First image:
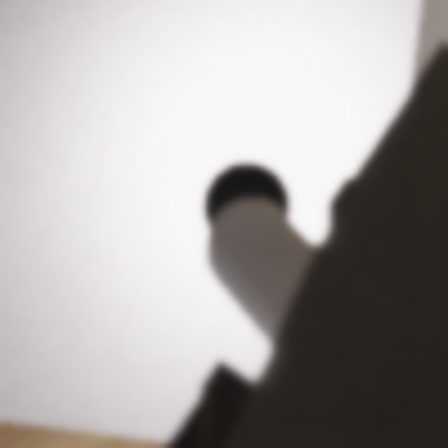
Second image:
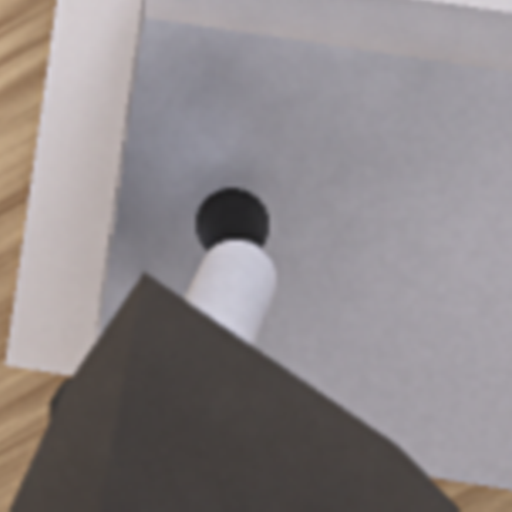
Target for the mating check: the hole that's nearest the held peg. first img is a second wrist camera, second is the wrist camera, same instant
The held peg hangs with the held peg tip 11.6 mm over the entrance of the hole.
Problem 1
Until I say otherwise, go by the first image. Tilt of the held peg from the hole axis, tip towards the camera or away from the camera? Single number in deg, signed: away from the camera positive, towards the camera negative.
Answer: 3.6
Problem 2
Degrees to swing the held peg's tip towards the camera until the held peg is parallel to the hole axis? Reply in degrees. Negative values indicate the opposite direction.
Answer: 3.6
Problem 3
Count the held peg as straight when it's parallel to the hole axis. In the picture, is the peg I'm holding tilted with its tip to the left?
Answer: Yes
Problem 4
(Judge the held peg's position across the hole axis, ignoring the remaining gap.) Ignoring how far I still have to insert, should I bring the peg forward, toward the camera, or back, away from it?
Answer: I should bring it back.
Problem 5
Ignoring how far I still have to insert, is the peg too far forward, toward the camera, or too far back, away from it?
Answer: It's too far forward.
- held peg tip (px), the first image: (250, 247)
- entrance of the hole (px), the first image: (246, 205)
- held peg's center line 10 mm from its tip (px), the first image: (288, 288)
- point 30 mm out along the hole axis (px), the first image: (259, 376)
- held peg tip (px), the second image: (238, 278)
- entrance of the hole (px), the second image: (232, 224)
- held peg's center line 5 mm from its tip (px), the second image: (227, 302)
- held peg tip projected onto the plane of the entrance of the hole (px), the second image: (233, 236)
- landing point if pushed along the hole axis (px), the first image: (246, 190)
